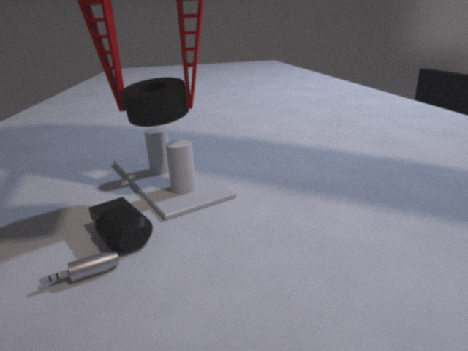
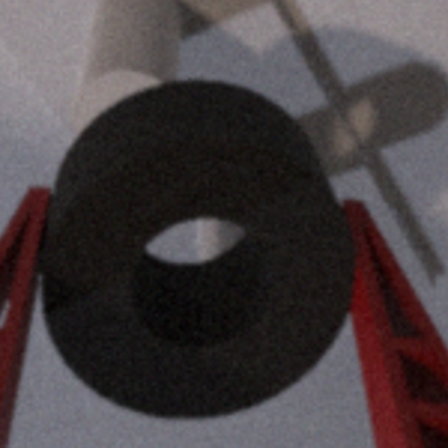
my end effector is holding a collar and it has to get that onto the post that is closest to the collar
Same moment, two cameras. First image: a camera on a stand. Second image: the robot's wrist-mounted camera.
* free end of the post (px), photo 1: (178, 143)
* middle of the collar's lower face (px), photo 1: (159, 114)
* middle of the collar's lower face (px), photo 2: (190, 207)
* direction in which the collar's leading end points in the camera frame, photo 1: [0.11, 0.84, 0.53]
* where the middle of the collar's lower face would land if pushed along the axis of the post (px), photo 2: (190, 125)
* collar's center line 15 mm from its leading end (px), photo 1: (154, 94)
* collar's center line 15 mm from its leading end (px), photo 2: (198, 262)

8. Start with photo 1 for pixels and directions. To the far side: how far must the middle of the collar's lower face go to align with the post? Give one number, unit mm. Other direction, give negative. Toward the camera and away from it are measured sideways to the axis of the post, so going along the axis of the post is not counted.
-3.5

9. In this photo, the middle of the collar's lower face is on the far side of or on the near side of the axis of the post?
far side
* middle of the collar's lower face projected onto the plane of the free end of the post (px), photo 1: (162, 143)

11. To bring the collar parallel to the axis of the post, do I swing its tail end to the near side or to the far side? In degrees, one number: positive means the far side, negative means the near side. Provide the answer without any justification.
8

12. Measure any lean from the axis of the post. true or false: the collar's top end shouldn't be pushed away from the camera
false

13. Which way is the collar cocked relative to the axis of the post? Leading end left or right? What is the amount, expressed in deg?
6° right
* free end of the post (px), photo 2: (124, 117)
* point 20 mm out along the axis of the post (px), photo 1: (175, 117)
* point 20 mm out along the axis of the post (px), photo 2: (116, 188)

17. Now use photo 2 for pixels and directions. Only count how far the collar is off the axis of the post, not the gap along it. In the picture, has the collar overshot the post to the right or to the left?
It has overshot to the right.

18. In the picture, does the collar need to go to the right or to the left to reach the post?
It needs to go to the left.
